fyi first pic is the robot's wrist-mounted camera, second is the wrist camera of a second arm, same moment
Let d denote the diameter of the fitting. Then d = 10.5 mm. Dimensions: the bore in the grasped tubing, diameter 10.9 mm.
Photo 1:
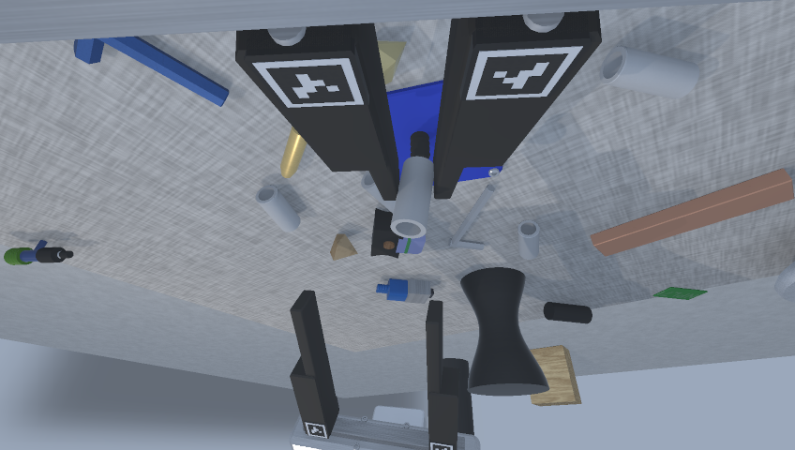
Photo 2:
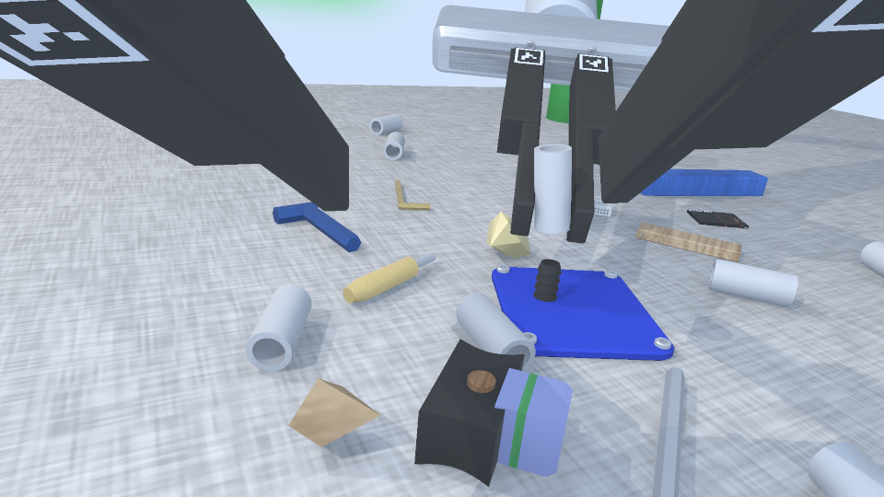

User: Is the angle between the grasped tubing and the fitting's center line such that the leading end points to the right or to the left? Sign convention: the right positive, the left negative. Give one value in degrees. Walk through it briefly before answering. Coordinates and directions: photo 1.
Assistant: Leading end at (419, 167)
30 mm back along its center line: (410, 218)
If it were straight, that would be at (420, 218)
The difference has a component of 10.3 px to the left
At about 2.29 px/mm, that's 10.3 / 2.29 = 4.5 mm
Its rear end leans asin(4.5 / 30) = 9° that way, so its leading end points to the right
Answer: 9

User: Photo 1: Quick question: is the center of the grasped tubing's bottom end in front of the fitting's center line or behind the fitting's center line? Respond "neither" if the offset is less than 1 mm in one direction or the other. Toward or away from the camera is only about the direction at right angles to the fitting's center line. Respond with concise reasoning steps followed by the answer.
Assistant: Photo 1: leading end at (419, 167), fitting at (420, 160)
Photo 2: leading end at (552, 228), fitting at (550, 262)
Let g be the gap along the axis, d the offset away from photo 1's camera, and s the offset to the right in photo 1
s ≈ -0.7 mm
In photo 1 it looks 3.1 mm out along the axis: 0.73 g + 0.69 d = 3.1
In photo 2 it looks 15.1 mm out along the axis: 0.92 g - 0.39 d + 0.05 s = 15.1
Solving: g = 12.7 mm, d = -8.9 mm
Answer: in front
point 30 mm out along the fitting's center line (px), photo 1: (421, 207)
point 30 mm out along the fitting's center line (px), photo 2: (561, 196)
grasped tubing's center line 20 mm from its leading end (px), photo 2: (552, 184)
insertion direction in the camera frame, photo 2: [-0.08, 0.92, 0.39]
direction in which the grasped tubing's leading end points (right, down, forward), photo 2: [0.07, 0.92, 0.39]
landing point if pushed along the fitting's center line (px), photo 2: (548, 254)
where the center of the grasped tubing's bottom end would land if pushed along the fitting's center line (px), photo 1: (418, 148)

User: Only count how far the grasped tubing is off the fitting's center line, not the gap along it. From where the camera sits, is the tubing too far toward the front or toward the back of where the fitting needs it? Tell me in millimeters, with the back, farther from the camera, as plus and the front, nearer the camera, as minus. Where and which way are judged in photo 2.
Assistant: +8.8 mm

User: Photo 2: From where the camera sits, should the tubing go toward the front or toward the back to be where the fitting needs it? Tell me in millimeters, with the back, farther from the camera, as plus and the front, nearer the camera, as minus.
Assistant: -8.8 mm

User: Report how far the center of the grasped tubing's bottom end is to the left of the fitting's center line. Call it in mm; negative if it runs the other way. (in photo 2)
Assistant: 1.7

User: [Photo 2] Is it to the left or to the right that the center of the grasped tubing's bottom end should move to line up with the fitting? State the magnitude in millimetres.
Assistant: right, 1.7 mm
